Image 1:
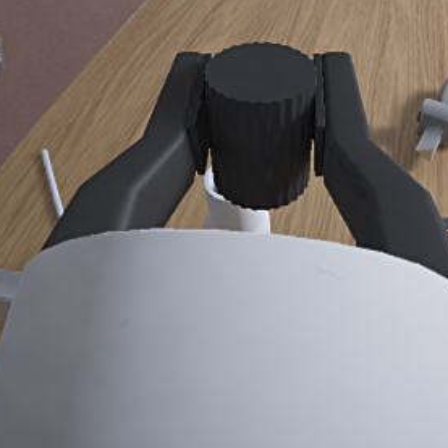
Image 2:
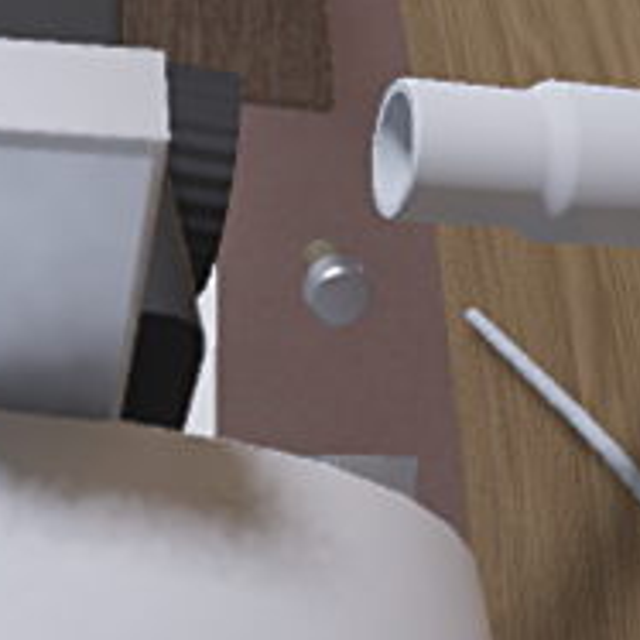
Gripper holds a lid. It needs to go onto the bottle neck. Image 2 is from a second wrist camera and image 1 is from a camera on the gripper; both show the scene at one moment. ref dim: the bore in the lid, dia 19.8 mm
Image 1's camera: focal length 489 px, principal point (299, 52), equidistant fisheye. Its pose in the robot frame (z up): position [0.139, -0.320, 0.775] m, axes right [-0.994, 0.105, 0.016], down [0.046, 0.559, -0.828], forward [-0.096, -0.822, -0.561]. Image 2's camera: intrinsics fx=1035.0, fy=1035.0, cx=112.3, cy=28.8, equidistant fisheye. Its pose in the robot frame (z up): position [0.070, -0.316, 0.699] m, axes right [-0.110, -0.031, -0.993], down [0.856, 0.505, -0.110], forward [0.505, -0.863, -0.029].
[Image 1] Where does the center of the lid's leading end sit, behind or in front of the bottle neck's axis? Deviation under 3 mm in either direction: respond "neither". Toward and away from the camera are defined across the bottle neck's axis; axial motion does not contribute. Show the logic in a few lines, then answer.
Image 1: leading end at (261, 175), bottle neck at (232, 178)
Image 2: leading end at (217, 185), bottle neck at (393, 148)
Let g be the gap along the axis, d the offset away from image 1's camera, and s the offset to the right in image 1
s ≈ 8.1 mm
In image 1 it looks 0.1 mm out along the axis: 0.66 g + 0.75 d - 0.03 s = 0.1
In image 2 it looks 18.0 mm out along the axis: 0.95 g + 0.26 d - 0.17 s = 18.0
Solving: g = 26.7 mm, d = -23.0 mm
=> in front
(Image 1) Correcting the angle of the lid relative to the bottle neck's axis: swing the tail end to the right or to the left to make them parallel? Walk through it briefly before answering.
Leading end at (261, 175)
30 mm back along its center line: (260, 73)
If it were straight, that would be at (256, 79)
The difference has a component of 5.0 px to the right
At about 4.74 px/mm, that's 5.0 / 4.74 = 1.1 mm
Its tail end leans asin(1.1 / 30) = 2° that way, so its leading end points to the left
=> left
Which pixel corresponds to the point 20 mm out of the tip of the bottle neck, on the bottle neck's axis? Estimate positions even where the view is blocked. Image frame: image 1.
(227, 133)
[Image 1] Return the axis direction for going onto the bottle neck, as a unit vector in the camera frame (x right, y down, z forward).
[-0.02, 0.83, 0.56]
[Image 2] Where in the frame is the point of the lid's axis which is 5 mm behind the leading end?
(171, 177)
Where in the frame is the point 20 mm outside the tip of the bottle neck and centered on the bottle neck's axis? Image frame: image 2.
(246, 134)
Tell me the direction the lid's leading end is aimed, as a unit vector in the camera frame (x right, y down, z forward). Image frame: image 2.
[0.99, 0.17, -0.01]
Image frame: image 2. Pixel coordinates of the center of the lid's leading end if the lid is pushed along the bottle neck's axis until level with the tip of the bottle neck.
(451, 205)
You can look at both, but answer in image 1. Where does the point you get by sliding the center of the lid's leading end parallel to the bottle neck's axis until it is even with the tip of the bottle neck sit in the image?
(264, 235)
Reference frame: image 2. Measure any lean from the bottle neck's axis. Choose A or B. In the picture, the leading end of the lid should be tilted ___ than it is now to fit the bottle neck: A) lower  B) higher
B
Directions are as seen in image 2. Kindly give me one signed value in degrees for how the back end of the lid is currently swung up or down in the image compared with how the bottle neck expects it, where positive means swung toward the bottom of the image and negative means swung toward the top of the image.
-4°
